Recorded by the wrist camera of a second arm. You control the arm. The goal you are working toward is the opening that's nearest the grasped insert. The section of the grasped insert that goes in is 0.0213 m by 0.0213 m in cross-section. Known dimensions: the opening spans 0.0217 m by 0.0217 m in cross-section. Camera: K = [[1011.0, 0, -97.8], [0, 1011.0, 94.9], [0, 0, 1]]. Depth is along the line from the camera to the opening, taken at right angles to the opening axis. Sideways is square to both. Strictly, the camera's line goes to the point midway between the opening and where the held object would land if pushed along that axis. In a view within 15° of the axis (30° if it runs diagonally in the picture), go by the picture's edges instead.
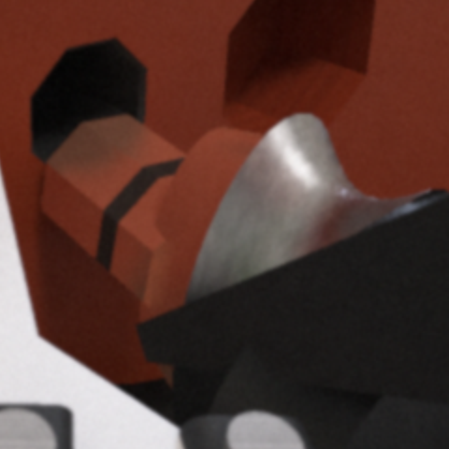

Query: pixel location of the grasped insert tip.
(93, 172)
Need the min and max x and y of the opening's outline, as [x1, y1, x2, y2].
[35, 44, 142, 172]
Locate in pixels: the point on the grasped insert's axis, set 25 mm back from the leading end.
(192, 250)
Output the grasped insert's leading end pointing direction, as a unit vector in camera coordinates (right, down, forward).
[-0.44, -0.41, 0.80]
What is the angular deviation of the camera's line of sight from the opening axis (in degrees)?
42
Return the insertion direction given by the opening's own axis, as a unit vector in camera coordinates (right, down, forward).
[-0.45, -0.30, 0.84]
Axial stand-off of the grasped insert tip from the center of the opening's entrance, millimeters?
1 mm
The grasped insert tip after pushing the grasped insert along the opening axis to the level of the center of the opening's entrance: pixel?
(89, 169)
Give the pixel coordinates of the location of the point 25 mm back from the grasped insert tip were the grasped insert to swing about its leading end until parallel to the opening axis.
(195, 234)
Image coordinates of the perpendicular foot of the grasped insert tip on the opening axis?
(94, 112)
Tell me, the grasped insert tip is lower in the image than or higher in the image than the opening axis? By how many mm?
9 mm lower
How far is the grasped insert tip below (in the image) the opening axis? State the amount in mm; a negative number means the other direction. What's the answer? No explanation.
9
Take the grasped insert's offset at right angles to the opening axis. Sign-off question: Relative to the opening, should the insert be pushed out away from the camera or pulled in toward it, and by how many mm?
In toward the camera, 7 mm
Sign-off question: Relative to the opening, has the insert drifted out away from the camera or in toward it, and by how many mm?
Out away from the camera, 7 mm
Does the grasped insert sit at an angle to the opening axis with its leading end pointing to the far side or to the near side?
Near side
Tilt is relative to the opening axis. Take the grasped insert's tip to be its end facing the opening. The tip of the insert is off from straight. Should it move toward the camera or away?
away
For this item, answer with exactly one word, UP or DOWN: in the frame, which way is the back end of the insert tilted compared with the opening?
DOWN
